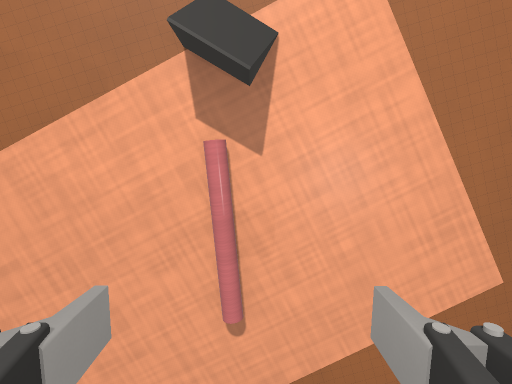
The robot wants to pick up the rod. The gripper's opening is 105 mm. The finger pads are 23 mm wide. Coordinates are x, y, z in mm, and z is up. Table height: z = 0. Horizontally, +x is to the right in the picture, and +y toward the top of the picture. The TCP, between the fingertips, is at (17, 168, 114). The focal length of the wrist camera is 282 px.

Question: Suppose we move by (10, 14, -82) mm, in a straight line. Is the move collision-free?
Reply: Yes

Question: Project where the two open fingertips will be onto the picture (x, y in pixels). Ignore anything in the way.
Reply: (182, 226) and (336, 227)

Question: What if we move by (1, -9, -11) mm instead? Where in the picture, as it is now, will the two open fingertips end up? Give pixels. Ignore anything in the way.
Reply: (125, 317) and (362, 317)

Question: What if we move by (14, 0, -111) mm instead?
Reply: (198, 233) and (330, 234)

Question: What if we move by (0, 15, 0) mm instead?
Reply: (107, 276) and (374, 277)

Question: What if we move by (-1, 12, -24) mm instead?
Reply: (130, 260) and (349, 260)

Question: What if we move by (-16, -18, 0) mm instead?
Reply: (73, 353) and (331, 353)

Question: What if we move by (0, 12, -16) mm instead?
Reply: (126, 267) and (358, 268)

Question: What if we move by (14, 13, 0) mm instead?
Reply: (143, 282) and (408, 282)
